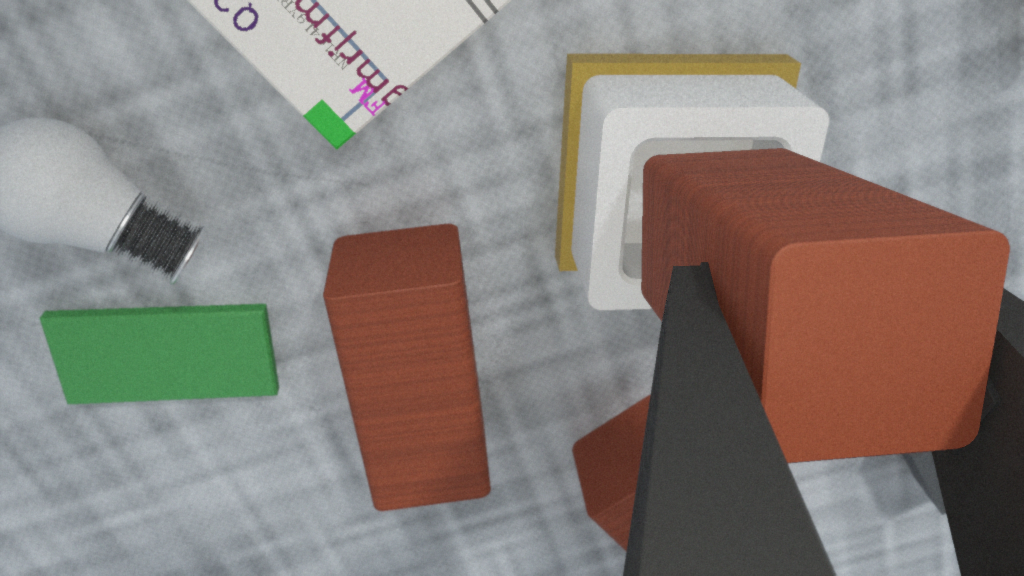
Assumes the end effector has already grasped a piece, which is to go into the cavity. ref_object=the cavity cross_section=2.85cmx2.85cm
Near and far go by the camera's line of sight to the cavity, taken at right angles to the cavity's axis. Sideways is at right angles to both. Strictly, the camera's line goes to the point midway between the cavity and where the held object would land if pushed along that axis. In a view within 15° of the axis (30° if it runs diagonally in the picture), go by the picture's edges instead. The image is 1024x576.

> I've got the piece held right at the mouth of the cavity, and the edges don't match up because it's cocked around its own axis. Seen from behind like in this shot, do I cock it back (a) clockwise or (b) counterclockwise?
a

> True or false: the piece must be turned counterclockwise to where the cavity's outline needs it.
False

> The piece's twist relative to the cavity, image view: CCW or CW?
CCW

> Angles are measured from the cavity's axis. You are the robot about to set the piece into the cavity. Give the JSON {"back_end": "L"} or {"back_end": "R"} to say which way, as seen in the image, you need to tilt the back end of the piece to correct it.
{"back_end": "L"}

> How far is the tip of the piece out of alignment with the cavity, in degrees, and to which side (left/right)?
7 degrees, left

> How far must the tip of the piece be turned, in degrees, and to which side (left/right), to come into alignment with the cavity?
7 degrees, right

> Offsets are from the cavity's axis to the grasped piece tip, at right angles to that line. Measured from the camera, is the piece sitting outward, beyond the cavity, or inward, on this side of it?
Inward

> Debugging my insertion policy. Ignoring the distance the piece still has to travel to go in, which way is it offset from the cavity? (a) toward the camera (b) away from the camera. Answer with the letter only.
a

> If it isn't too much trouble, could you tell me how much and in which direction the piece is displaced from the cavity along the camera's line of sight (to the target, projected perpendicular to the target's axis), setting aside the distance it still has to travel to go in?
0.8 mm toward the camera

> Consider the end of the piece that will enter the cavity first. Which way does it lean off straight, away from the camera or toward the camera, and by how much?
Away from the camera, 9°

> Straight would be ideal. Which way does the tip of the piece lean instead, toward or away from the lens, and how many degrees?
Away from the lens, 9°

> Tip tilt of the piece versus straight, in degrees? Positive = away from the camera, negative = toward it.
+9°
